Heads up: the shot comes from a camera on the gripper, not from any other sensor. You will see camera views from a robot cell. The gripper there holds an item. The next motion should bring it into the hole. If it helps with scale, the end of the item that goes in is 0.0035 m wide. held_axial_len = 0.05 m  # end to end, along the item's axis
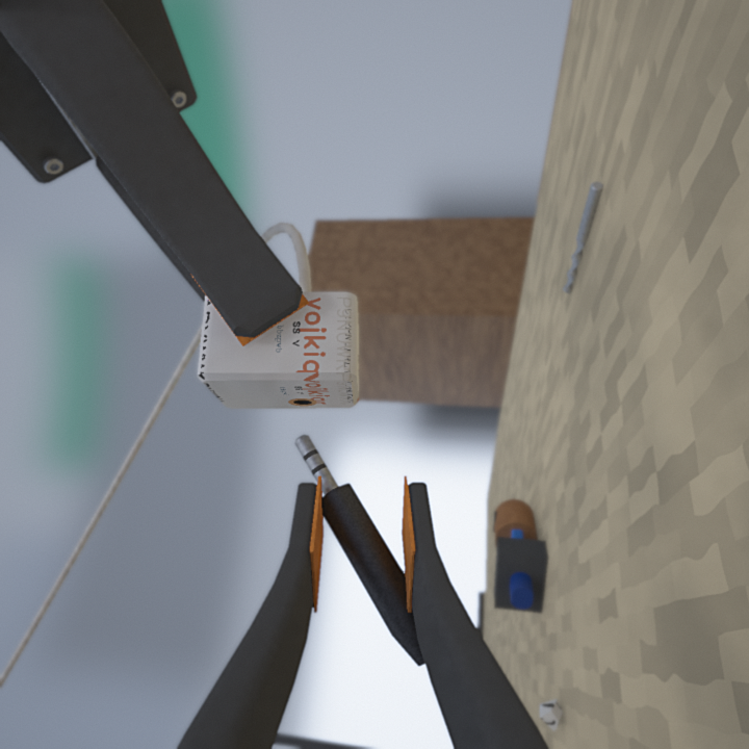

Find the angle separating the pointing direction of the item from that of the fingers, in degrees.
48 deg

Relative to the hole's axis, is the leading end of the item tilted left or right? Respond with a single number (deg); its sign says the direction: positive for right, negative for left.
-31

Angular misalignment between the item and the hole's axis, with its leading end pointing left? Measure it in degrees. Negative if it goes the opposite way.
31

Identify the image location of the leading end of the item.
[300, 437]

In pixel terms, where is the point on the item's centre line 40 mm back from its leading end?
[402, 610]

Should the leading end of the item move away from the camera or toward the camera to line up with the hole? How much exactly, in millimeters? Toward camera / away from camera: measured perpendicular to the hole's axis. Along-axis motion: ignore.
away, 1.1 mm

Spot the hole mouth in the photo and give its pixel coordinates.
[302, 402]

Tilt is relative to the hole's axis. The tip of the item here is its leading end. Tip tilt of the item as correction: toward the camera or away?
As correction, the tip should be tilted 8° toward the camera.

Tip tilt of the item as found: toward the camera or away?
As found, the tip is tilted 8° away from the camera.

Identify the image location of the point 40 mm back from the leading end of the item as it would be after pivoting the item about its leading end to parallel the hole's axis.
[292, 644]

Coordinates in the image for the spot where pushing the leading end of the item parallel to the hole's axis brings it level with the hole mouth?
[301, 400]
